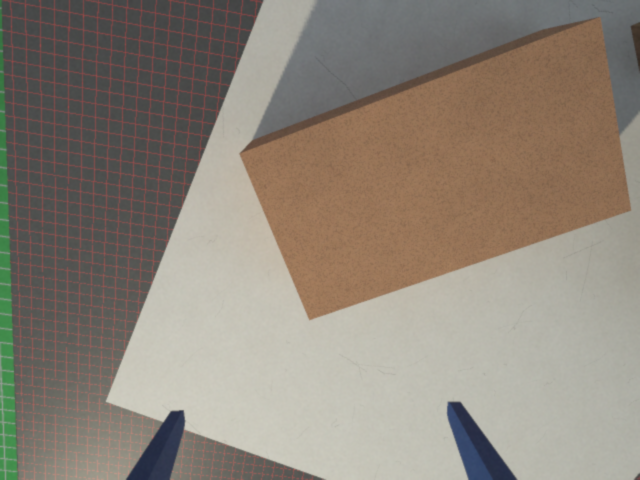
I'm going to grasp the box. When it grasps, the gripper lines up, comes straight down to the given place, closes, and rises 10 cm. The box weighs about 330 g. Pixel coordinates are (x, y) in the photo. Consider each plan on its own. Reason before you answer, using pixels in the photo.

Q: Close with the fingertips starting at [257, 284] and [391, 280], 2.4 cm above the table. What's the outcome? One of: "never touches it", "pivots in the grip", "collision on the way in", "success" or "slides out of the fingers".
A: Way in: clear.
The fingers overlap it by 3.8 cm from their tips.
They meet a corner or a slope.
That's too steep for friction to hold.
Answer: slides out of the fingers

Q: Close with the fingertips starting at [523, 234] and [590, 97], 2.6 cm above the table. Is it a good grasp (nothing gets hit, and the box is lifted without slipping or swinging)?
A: Way in: clear.
The fingers overlap it by 3.5 cm from their tips.
They meet a corner or a slope.
That's too steep for friction to hold.
Answer: No.
